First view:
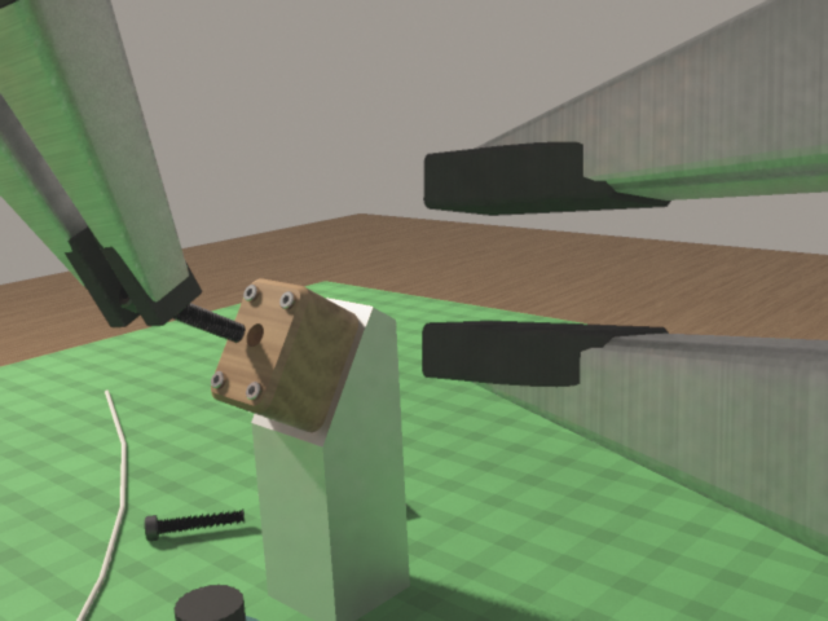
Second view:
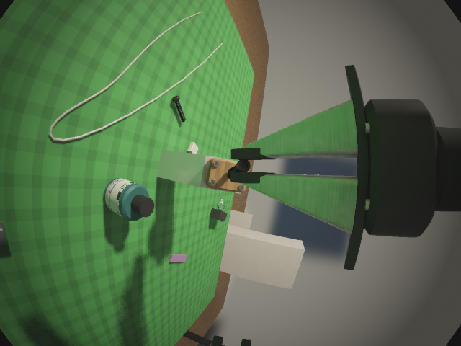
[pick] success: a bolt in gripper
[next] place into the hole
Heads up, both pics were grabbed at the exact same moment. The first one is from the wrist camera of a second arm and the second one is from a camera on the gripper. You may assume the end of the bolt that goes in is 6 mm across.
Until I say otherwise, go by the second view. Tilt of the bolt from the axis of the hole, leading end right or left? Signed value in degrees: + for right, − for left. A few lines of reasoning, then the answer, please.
Leading end at [231, 171]
30 mm back along its center line: [241, 166]
If it were straight, that would be at [242, 171]
The difference has a component of 0.1 px left
At about 1.33 px/mm, that's 0.1 / 1.33 = 0.1 mm
Its back end leans asin(0.1 / 30) = 0° that way
Final answer: 0

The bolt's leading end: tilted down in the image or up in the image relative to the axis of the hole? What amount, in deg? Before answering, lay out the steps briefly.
Leading end at [231, 171]
30 mm back along its center line: [241, 166]
If it were straight, that would be at [242, 171]
The difference has a component of 5.5 px up in the image
At about 1.41 px/mm, that's 5.5 / 1.41 = 3.9 mm
Its back end leans asin(3.9 / 30) = 7° that way, so its leading end points down in the image
Final answer: down, 7 degrees

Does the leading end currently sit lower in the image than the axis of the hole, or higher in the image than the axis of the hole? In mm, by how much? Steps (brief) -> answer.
Leading end at [231, 171], hole at [231, 175]
Gap along the axis ≈ 2.6 mm
Pushed straight in, it lands at [230, 171]
Its miss has a component of 4.0 px up in the image
Scale that way ≈ 1.12 px/mm
Offset = 4.0 / 1.12 = 3.6 mm
Final answer: higher, 3.6 mm
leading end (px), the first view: [239, 333]
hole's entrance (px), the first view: [255, 335]
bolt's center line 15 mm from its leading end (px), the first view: [195, 316]
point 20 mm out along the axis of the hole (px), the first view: [201, 311]
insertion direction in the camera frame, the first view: [0.59, 0.34, 0.73]
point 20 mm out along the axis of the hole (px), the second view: [237, 176]
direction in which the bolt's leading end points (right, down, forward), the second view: [-0.23, 0.10, 0.97]
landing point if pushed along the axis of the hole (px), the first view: [246, 336]
